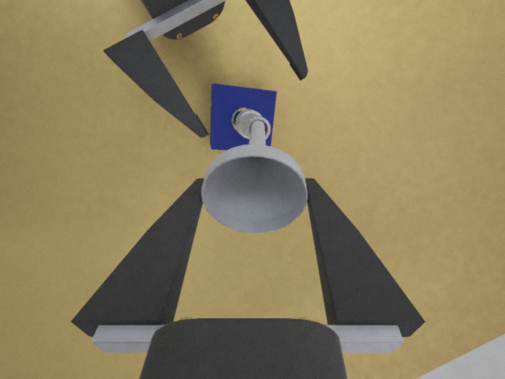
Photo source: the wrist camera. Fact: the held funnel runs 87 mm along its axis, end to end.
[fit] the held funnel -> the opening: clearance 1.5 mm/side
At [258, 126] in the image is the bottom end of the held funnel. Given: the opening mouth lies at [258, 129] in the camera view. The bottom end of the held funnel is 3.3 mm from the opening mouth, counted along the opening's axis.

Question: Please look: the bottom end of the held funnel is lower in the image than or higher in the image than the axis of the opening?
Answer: Higher

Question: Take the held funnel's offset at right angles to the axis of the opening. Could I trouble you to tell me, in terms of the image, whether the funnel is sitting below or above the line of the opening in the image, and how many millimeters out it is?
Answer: Above, 3.0 mm

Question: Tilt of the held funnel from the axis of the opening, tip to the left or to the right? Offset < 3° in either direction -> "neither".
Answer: Right

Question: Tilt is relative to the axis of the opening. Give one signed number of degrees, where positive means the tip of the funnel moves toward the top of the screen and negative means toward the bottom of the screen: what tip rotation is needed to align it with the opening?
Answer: -19

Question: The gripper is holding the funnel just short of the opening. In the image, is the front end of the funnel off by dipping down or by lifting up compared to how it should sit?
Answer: up

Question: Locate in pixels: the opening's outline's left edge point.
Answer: [249, 129]

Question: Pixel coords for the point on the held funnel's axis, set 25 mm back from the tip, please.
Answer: [257, 142]

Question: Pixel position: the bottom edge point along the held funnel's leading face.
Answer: [258, 132]

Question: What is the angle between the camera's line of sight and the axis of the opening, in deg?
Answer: 15

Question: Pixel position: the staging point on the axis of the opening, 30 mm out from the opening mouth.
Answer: [267, 135]

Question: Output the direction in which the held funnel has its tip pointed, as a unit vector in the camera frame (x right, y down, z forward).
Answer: [0.00, -0.65, 0.76]

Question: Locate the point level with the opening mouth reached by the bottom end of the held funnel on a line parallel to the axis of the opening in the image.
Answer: [257, 125]

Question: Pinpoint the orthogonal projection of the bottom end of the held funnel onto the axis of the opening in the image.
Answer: [259, 130]

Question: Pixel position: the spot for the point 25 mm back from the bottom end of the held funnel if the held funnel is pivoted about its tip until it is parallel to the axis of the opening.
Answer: [265, 130]

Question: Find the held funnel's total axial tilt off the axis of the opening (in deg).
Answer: 24

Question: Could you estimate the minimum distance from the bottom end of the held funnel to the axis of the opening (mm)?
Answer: 3.2
